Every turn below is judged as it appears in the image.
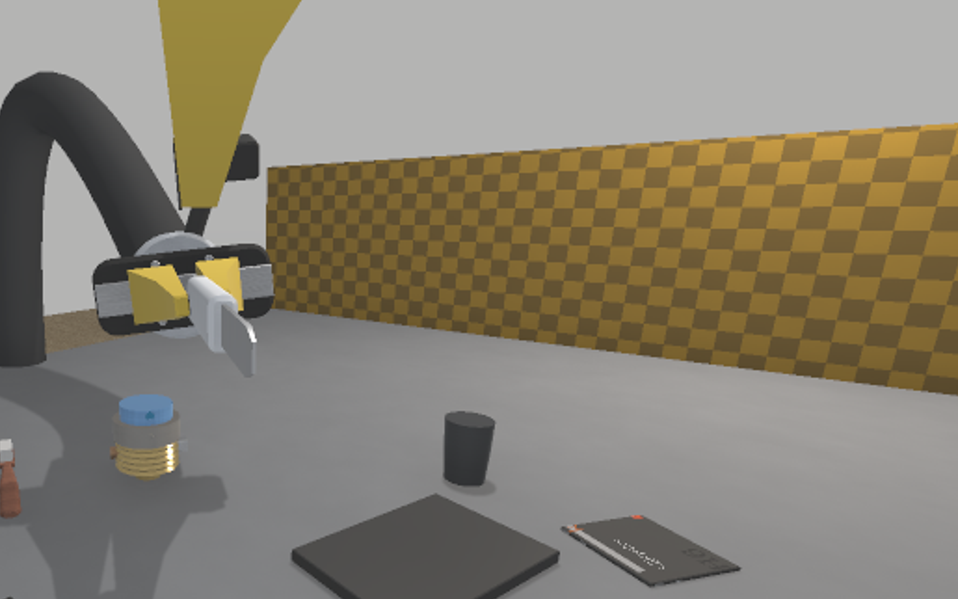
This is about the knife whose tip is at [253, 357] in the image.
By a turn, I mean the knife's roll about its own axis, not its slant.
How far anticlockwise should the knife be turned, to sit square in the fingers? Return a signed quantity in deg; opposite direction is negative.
6
